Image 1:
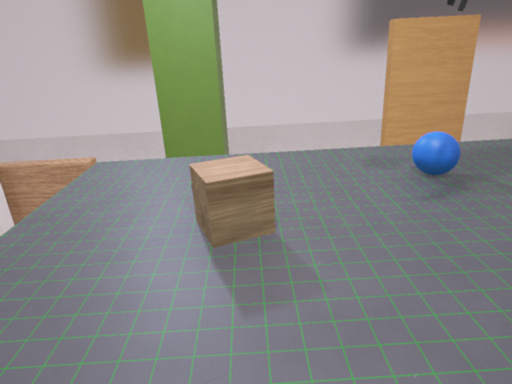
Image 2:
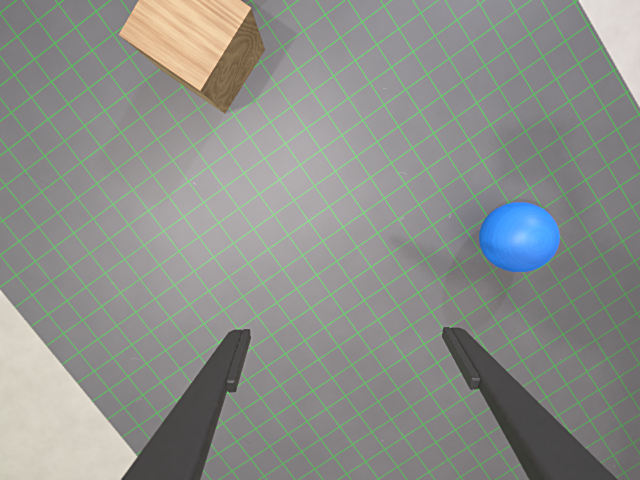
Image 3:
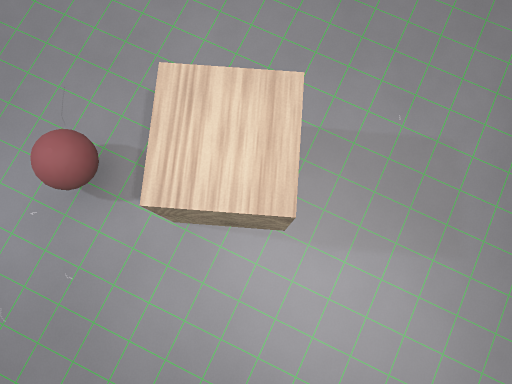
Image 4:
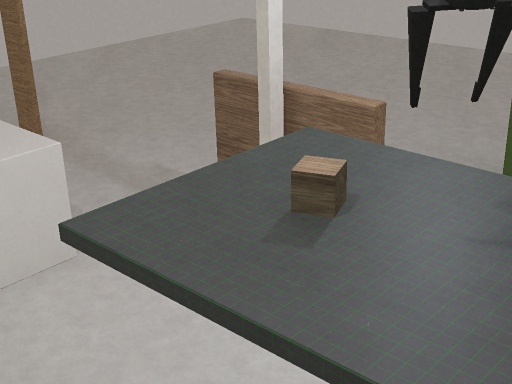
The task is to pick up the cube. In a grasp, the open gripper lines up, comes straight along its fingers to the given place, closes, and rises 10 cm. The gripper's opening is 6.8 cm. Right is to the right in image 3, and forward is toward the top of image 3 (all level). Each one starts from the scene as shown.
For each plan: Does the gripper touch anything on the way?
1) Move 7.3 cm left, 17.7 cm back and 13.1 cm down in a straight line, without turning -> Yes
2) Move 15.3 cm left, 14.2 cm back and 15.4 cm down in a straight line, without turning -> Yes
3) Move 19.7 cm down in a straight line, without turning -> Yes
